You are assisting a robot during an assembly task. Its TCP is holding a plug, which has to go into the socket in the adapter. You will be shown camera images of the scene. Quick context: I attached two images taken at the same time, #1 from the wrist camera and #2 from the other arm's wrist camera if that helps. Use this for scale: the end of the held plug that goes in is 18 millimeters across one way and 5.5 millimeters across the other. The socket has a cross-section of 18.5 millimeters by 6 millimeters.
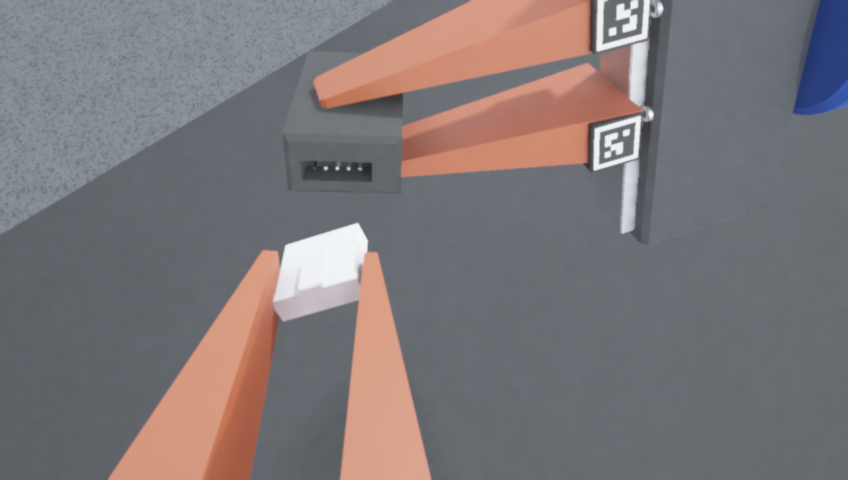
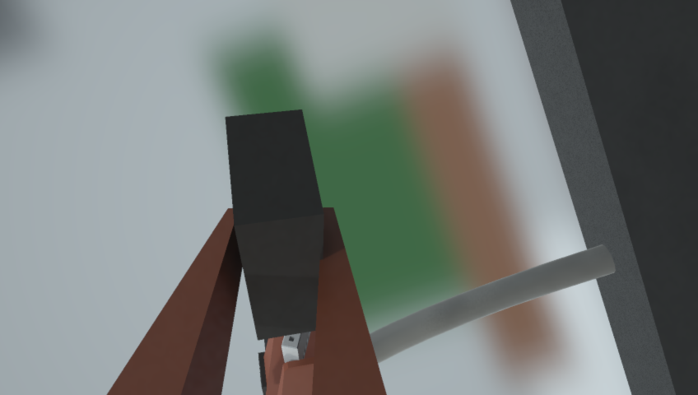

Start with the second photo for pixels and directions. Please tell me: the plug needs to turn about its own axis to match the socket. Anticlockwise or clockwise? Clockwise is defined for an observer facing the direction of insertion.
clockwise
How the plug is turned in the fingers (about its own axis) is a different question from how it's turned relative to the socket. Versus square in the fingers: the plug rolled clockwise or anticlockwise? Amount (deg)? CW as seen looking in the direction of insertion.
anticlockwise, 22°
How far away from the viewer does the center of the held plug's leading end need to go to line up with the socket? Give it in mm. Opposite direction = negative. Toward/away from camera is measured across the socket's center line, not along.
-0.1
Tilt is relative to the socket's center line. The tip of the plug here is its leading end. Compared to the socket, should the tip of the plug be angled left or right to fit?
Right.
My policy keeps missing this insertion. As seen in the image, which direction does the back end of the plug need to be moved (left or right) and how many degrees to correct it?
Left, 2 degrees
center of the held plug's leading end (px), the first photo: (326, 242)
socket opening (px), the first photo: (336, 171)
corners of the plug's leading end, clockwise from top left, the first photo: (286, 244), (357, 222), (367, 240), (296, 261)
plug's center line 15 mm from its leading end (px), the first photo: (320, 287)
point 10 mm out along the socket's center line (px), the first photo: (333, 192)
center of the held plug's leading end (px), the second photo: (296, 322)
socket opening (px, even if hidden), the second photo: (287, 282)
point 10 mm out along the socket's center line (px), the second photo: (288, 298)
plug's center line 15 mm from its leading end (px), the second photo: (298, 340)
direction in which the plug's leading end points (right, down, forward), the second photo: [0.03, -0.62, -0.78]
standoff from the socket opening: 27.9 mm
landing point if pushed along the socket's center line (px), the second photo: (293, 281)
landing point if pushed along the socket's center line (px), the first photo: (337, 177)
